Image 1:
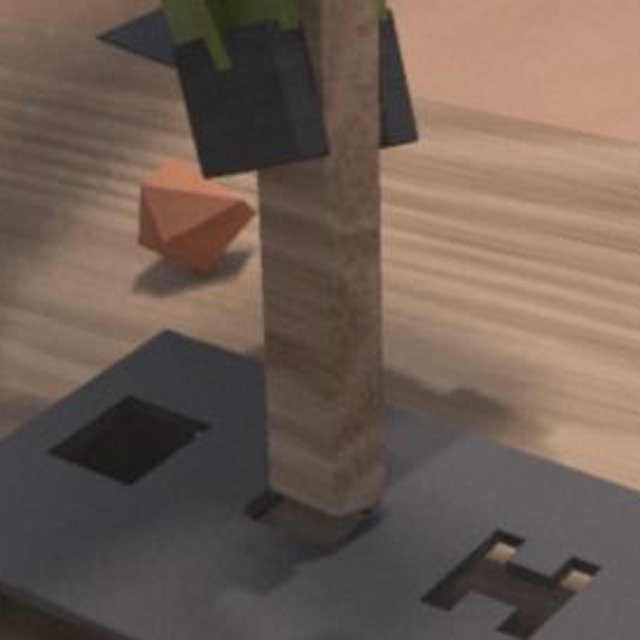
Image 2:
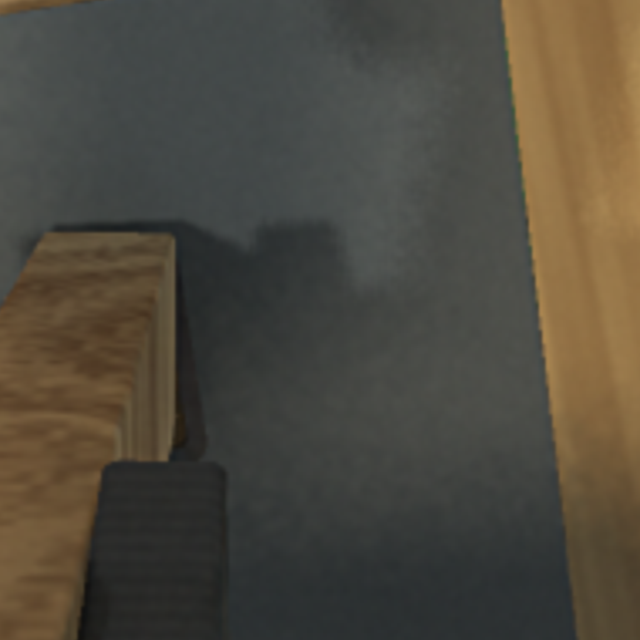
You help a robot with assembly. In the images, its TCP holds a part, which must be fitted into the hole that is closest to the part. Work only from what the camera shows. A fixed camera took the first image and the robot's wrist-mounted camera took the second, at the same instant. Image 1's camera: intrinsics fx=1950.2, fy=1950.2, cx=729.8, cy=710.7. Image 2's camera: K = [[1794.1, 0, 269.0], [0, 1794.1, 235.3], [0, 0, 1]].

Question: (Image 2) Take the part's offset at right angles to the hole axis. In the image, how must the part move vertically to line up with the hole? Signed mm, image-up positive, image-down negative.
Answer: -4.6 mm
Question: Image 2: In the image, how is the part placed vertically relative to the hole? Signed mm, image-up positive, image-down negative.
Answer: +4.6 mm
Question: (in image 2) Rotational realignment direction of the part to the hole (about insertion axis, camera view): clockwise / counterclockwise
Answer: counterclockwise
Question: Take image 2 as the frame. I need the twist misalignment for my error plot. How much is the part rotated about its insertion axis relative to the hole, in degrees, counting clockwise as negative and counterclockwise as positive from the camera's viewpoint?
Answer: -8.2°
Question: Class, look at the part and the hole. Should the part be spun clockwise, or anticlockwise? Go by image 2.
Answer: anticlockwise
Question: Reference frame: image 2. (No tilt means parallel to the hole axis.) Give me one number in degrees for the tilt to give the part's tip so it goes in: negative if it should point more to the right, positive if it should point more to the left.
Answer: +15.2°
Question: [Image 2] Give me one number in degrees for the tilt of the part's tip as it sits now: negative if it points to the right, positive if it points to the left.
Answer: -15.2°
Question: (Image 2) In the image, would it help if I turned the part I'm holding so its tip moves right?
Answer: No
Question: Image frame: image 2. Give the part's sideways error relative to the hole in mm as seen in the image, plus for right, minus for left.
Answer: -0.7 mm
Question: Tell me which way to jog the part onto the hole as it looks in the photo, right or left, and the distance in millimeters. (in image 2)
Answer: Right, 0.7 millimeters
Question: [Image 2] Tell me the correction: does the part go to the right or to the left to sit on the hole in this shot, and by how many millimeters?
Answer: To the right, 0.7 millimeters
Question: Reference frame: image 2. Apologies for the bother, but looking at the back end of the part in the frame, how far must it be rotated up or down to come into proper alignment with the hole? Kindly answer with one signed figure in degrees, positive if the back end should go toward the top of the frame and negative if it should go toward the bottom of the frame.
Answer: +4.7°
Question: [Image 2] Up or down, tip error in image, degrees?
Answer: Up 4.7°
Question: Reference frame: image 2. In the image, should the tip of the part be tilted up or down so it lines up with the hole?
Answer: down
